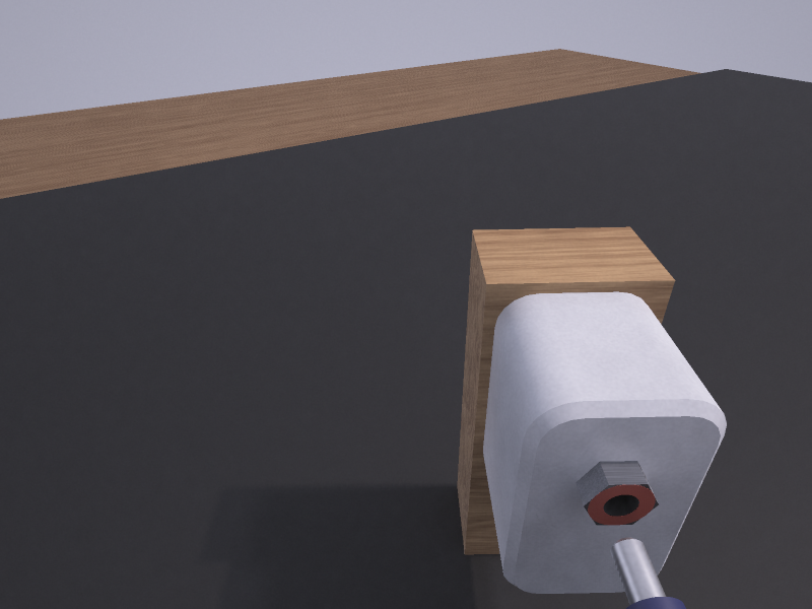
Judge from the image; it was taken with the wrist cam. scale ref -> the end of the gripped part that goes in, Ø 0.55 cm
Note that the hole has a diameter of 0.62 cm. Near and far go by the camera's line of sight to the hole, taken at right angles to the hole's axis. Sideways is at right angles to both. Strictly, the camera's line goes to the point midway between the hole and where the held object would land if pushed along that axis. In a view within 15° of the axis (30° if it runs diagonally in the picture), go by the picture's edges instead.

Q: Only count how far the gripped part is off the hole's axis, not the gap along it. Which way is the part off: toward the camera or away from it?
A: Away from the camera, 1.0 mm.
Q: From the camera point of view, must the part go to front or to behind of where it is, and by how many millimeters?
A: To front, 1.0 mm
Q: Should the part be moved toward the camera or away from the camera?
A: toward the camera
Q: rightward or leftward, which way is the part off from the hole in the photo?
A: leftward
